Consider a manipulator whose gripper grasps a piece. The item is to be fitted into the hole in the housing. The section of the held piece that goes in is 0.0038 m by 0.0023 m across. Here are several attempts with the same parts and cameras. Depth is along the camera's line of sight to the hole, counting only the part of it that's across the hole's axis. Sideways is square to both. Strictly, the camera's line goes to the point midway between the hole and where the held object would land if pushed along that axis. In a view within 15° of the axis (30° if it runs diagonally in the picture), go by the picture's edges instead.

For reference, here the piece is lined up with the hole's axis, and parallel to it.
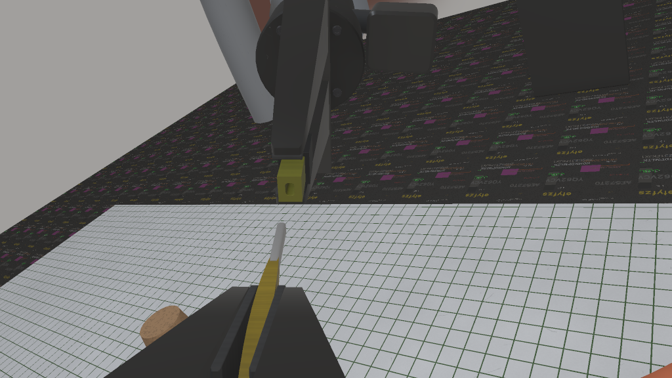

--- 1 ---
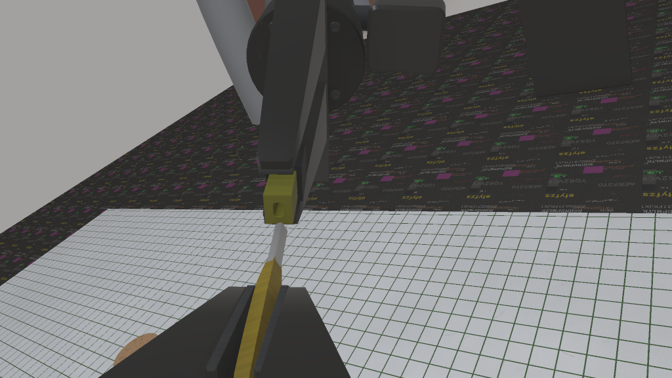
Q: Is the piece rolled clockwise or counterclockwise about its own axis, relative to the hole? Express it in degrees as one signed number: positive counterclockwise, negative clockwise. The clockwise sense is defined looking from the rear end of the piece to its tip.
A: 26

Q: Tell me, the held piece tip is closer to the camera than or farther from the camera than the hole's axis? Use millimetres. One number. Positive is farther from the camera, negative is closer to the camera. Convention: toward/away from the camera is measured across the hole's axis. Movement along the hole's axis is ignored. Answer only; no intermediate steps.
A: 4.9

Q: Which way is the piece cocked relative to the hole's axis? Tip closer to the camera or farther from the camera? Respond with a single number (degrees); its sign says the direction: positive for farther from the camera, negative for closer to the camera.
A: 0

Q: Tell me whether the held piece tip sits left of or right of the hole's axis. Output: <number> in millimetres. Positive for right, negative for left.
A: 1.9

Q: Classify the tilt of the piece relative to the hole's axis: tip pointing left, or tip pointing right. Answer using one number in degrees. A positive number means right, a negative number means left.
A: 0

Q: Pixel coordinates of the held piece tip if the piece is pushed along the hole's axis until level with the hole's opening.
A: [281, 226]

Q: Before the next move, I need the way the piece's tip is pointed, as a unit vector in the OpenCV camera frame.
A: [0.02, -0.48, 0.88]

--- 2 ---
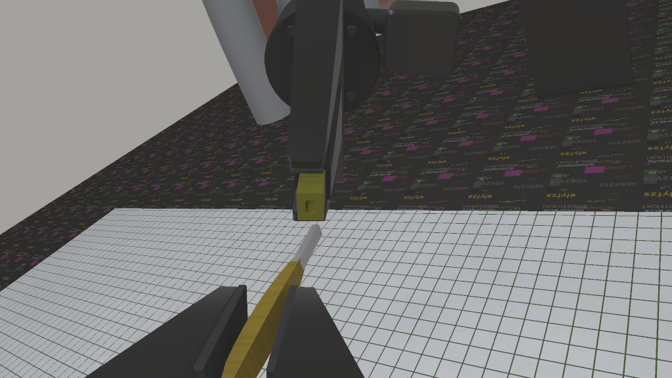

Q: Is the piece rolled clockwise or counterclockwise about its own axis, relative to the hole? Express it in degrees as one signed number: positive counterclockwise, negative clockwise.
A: 17

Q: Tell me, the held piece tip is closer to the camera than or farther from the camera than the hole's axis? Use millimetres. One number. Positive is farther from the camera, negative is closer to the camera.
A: 2.2

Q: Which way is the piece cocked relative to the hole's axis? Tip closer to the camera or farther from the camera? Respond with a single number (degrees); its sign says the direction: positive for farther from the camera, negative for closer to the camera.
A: -2

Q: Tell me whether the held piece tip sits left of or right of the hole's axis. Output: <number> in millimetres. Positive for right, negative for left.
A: 2.5

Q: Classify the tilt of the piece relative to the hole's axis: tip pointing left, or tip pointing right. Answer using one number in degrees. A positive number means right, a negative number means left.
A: 15

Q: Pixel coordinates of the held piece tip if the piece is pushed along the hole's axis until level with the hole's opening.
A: [318, 214]

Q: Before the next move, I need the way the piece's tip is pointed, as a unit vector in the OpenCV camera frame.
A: [0.27, -0.47, 0.84]

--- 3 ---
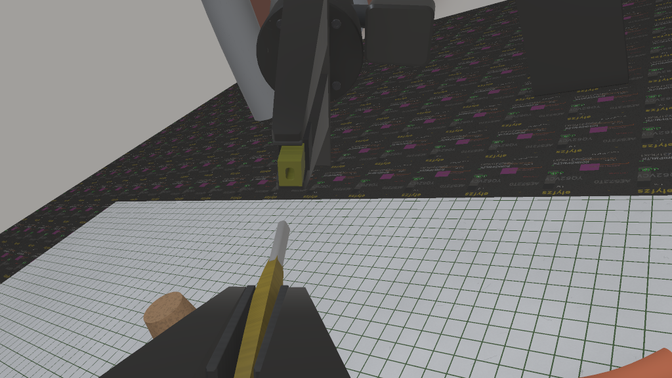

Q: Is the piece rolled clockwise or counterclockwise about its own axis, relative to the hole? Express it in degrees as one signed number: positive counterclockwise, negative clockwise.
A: 23

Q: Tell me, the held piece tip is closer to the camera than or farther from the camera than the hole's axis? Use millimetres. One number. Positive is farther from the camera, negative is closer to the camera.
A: 1.1

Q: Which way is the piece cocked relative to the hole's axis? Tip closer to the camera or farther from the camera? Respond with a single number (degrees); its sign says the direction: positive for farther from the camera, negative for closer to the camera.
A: -2

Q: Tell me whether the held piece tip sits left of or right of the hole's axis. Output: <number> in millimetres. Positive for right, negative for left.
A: 1.5

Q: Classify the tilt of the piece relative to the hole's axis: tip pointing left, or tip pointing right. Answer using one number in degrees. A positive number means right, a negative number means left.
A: 1

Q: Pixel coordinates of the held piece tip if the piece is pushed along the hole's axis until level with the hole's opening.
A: [293, 178]

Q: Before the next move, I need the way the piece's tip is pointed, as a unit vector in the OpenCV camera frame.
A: [0.04, -0.51, 0.86]

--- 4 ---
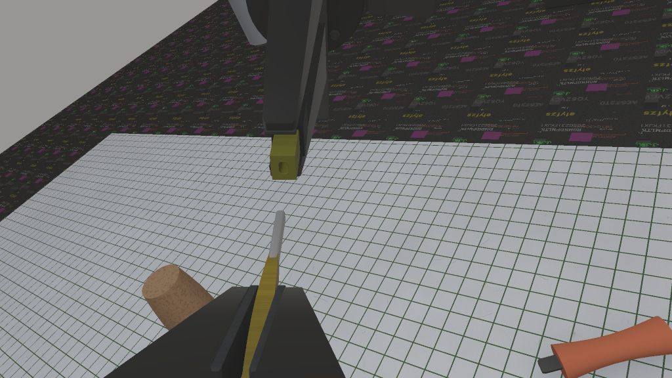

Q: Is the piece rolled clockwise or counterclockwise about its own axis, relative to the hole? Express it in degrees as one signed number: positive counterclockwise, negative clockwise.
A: 0

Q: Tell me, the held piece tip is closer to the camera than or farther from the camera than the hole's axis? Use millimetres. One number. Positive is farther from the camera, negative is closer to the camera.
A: -0.5

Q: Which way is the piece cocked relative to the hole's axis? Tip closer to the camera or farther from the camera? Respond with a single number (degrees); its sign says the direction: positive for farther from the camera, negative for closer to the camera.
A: 0

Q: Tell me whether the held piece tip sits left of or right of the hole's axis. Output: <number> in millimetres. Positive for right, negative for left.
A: 1.4

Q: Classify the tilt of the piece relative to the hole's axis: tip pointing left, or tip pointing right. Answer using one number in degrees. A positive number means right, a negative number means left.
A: 0

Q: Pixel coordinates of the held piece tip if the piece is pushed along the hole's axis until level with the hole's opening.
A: [288, 167]

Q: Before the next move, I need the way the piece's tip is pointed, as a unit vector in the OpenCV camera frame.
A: [0.02, -0.63, 0.77]

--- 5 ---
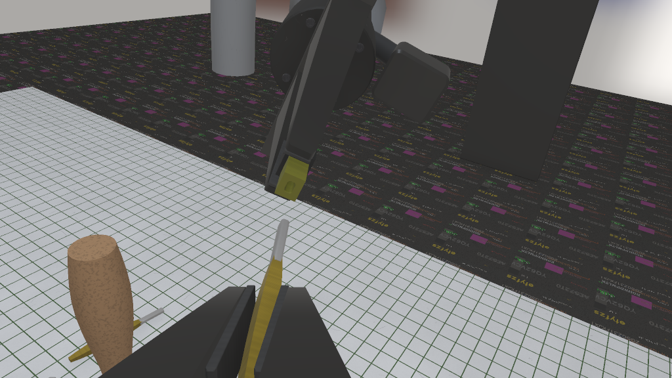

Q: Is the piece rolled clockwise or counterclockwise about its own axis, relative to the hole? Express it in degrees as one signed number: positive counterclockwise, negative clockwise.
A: 0

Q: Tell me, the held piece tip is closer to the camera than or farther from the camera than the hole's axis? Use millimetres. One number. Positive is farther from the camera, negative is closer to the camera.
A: -5.8

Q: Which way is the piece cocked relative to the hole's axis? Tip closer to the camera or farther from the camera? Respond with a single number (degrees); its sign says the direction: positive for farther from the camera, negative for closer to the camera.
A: -2

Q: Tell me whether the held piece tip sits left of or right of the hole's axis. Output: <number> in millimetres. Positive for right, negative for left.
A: 0.9

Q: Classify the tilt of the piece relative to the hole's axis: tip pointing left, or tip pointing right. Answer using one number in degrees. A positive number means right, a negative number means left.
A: -1

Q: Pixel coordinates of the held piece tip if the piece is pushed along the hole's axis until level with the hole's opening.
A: [296, 172]

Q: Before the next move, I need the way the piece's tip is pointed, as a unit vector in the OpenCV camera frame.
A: [0.03, -0.53, 0.85]

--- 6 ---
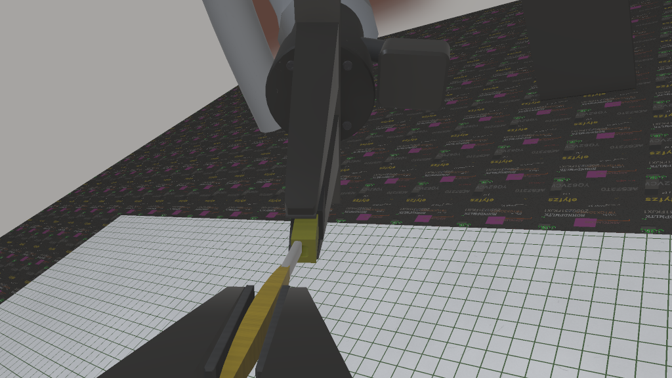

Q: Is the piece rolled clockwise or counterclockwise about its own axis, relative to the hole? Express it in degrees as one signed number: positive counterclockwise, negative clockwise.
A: 0

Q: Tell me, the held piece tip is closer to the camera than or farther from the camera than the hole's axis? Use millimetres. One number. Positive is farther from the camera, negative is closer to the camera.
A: -9.7

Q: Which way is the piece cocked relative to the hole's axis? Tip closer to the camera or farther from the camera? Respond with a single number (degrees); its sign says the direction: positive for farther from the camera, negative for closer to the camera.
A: 12

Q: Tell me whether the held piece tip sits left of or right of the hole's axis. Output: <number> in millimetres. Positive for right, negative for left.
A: -1.8

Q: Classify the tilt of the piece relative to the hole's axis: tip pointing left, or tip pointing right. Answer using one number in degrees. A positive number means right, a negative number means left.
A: 8

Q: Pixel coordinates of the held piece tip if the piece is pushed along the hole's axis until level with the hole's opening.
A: [301, 224]

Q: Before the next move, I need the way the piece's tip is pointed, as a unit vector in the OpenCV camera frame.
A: [0.13, -0.26, 0.96]

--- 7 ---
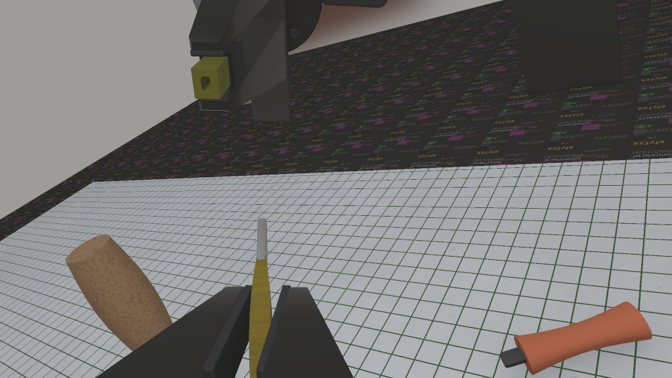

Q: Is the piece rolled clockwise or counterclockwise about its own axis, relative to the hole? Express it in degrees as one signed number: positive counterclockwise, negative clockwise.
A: 1

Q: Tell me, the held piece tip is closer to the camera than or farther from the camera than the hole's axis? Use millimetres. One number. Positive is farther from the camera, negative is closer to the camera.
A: 16.4

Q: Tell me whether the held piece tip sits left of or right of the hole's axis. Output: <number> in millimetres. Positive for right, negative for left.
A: 30.4

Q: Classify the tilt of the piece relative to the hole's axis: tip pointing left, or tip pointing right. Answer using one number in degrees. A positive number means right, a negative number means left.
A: -9

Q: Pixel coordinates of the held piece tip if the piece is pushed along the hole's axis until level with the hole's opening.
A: [275, 174]

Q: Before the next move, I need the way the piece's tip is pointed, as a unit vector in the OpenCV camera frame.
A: [-0.12, -0.54, 0.83]
